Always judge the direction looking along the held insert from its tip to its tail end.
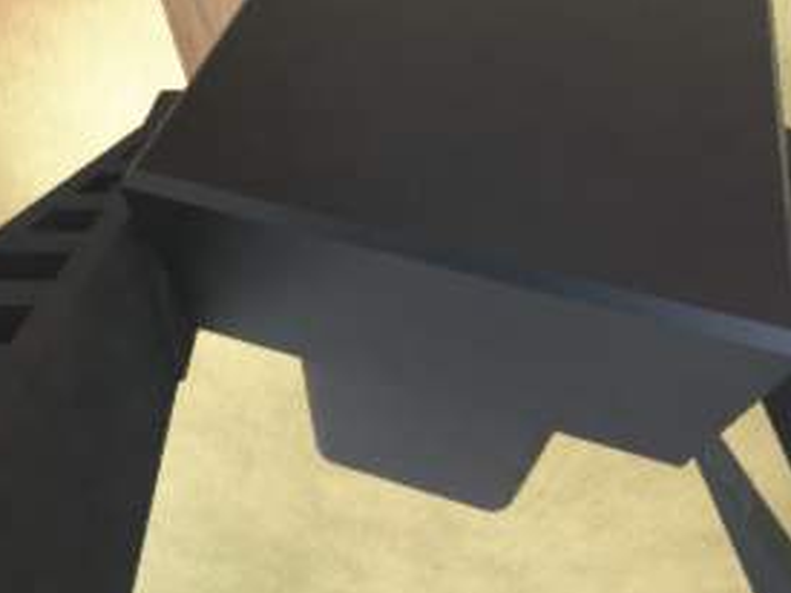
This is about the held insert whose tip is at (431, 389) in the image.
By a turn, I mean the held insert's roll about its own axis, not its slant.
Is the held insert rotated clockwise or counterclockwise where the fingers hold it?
Counterclockwise
